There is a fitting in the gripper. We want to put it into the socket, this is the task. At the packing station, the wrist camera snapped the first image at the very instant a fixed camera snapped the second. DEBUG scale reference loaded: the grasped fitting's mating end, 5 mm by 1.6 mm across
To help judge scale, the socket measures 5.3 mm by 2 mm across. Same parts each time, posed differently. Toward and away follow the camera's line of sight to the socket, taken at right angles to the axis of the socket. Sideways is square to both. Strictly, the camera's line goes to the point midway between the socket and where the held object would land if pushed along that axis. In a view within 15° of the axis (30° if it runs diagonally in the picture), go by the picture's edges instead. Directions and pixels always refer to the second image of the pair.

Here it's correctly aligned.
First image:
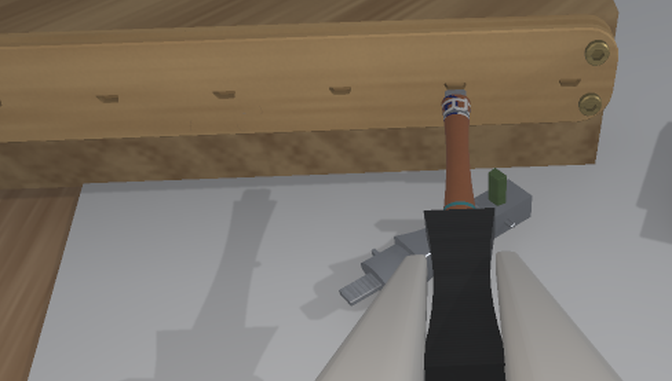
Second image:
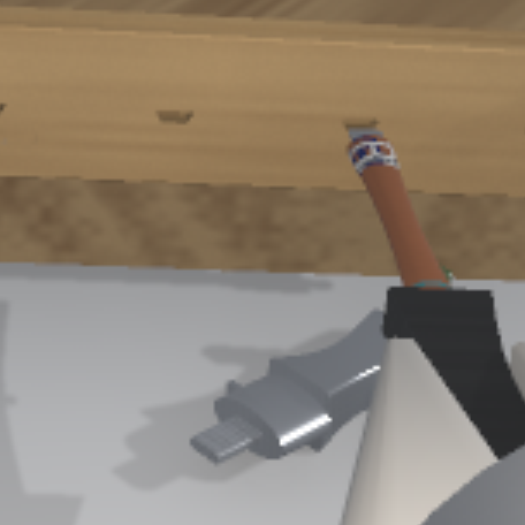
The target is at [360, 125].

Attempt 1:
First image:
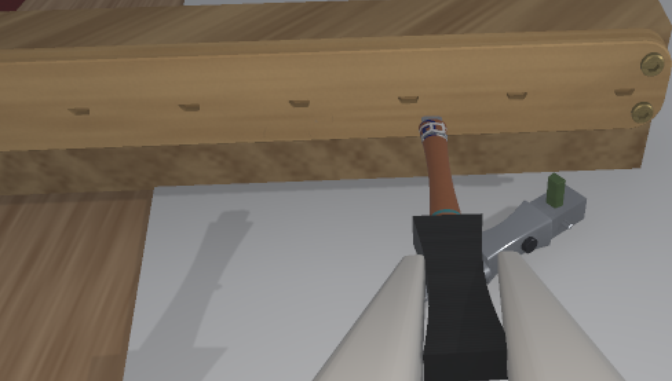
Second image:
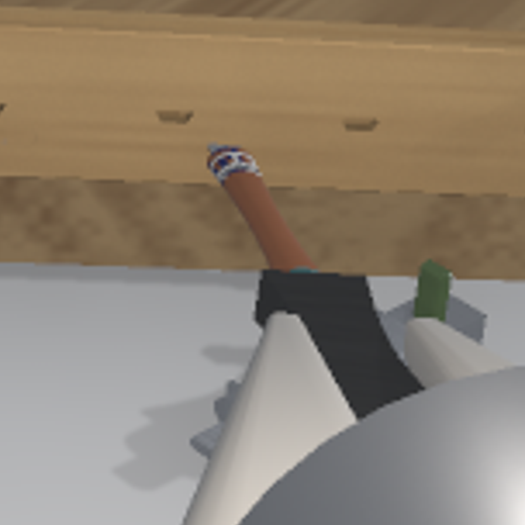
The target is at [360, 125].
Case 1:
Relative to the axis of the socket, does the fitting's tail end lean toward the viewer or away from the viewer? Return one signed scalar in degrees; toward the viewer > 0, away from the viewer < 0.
4
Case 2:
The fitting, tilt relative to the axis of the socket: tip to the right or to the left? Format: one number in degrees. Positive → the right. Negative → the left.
-7
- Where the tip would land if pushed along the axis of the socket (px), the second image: [214, 119]
